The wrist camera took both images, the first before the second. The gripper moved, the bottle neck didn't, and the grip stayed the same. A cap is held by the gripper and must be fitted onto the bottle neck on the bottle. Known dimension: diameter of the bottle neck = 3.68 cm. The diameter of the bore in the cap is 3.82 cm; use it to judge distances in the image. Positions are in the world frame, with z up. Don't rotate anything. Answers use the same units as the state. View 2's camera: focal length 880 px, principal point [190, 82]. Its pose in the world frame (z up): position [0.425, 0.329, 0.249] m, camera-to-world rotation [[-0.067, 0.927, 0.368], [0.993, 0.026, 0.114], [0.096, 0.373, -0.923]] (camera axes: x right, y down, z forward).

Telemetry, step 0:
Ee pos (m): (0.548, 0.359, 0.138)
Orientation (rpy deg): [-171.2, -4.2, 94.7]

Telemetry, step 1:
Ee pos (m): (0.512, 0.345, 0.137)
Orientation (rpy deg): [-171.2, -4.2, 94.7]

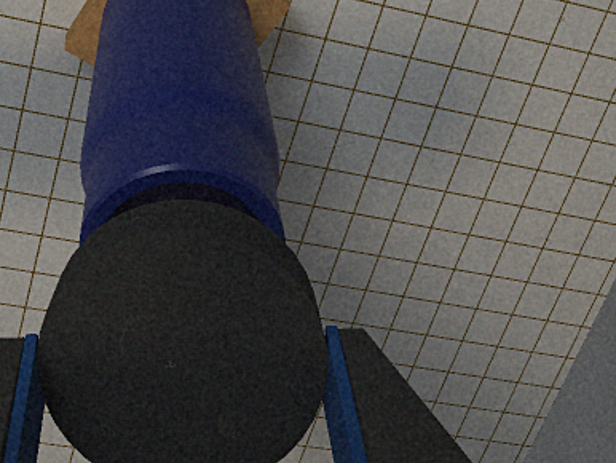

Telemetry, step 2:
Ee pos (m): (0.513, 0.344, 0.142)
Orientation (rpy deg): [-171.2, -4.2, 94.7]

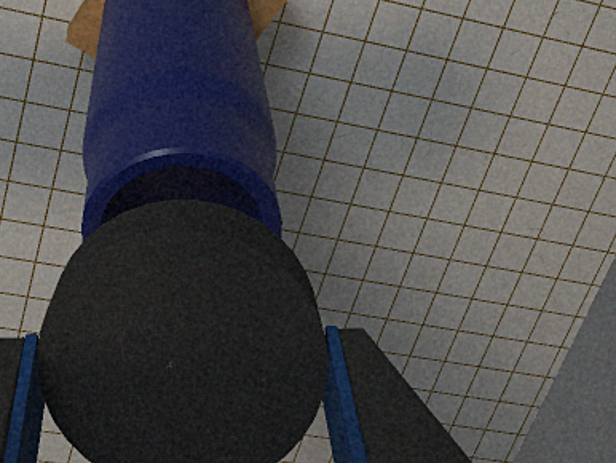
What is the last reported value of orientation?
[-171.2, -4.2, 94.7]
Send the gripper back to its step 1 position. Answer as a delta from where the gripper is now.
(-0.001, 0.001, -0.005)
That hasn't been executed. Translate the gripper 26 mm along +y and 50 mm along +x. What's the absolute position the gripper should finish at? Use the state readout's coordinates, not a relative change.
(0.563, 0.370, 0.142)
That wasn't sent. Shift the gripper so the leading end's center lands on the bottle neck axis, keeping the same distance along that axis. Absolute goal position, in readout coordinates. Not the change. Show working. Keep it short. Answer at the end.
Now at (0.513, 0.344, 0.142)
Move by (0.001, 0.000, 0.000)
x: 0.513 + 0.001 = 0.514
y: 0.344 + 0.000 = 0.344
z: 0.142 + 0.000 = 0.142
Answer: (0.514, 0.344, 0.142)
